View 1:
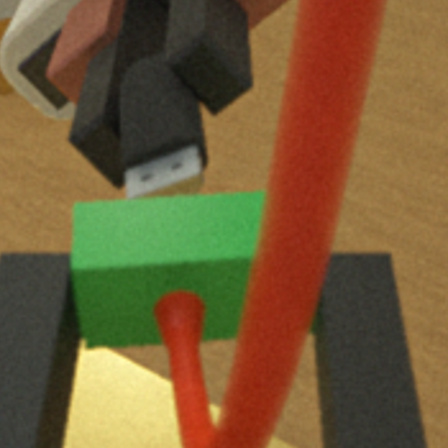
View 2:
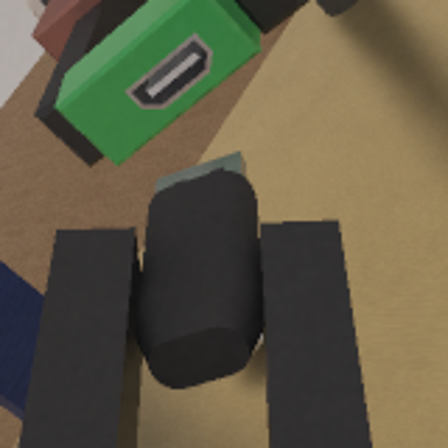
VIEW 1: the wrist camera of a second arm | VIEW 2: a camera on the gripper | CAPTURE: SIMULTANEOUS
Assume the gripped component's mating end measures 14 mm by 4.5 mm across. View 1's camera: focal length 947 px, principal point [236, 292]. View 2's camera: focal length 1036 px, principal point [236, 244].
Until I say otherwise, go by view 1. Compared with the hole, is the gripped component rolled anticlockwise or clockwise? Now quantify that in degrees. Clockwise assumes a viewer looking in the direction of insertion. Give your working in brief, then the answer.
Across its tip, its midline runs from [132, 208] to [204, 181]
Matched to the hole, that would run from [129, 197] to [207, 192]
So it's rolled about 20° clockwise
Answer: clockwise, 20°
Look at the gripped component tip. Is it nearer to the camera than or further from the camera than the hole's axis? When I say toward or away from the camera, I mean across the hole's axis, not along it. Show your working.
View 1: tip at [168, 195], hole at [173, 240]
View 2: tip at [203, 176], hole at [172, 76]
Let g be the gap along the axis, d the offset away from view 1's camera, and s the offset to the right in view 1
s ≈ -0.1 mm
In view 1 it looks 8.2 mm out along the axis: 0.63 g - 0.78 d = 8.2
In view 2 it looks 14.7 mm out along the axis: 0.4 g + 0.64 d + 0.66 s = 14.7
Solving: g = 23.4 mm, d = 8.4 mm
Answer: further
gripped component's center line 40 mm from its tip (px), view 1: [157, 83]
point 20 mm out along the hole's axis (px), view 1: [166, 167]
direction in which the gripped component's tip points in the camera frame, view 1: [0.11, 0.67, -0.74]
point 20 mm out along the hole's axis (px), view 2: [168, 128]
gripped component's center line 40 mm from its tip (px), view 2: [199, 332]
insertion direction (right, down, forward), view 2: [-0.01, -0.54, 0.84]
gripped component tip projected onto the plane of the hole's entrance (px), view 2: [205, 111]
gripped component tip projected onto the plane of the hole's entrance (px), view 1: [176, 281]
